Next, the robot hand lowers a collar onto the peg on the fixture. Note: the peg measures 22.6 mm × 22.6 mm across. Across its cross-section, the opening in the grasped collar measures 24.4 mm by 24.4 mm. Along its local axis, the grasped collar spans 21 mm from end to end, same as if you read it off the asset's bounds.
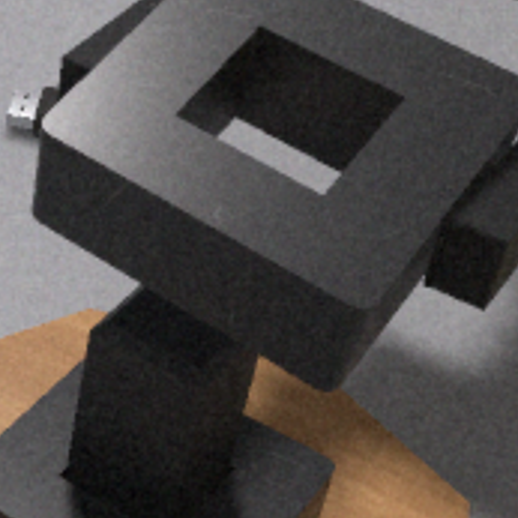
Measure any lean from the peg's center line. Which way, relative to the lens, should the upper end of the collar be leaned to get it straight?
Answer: Away from the lens
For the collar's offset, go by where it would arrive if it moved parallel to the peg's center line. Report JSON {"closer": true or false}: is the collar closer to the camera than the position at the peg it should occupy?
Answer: {"closer": true}
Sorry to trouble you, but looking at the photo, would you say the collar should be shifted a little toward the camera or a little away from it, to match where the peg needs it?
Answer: away
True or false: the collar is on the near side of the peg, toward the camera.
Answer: True
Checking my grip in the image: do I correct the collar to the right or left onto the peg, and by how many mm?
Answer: Left, 8.4 mm
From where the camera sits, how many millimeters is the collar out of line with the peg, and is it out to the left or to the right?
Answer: 8.4 mm, to the right
